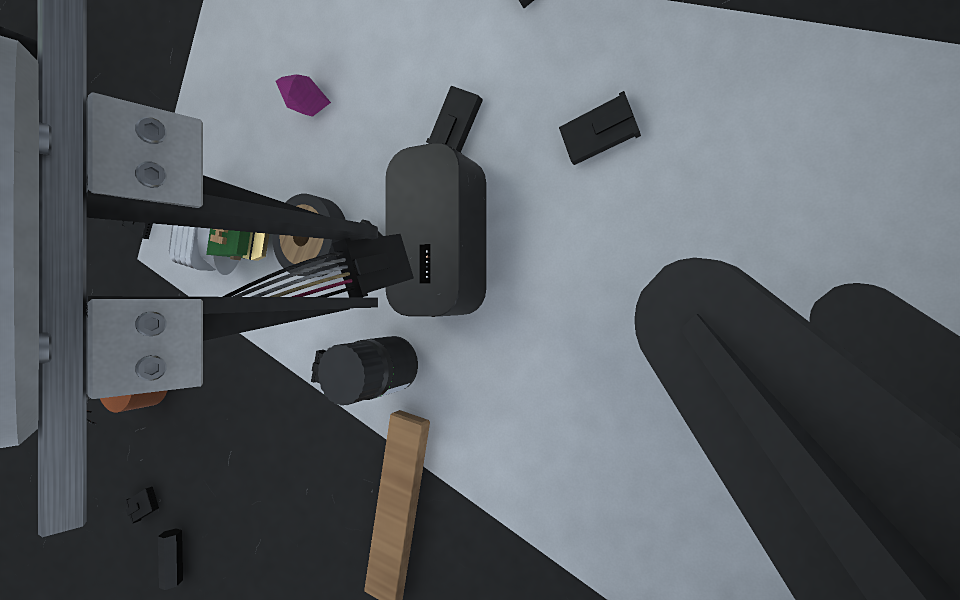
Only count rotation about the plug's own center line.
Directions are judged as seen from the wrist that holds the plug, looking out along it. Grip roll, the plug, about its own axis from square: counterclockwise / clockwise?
Counterclockwise

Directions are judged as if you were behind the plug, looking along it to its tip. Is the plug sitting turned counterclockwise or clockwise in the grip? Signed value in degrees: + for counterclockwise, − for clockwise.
12
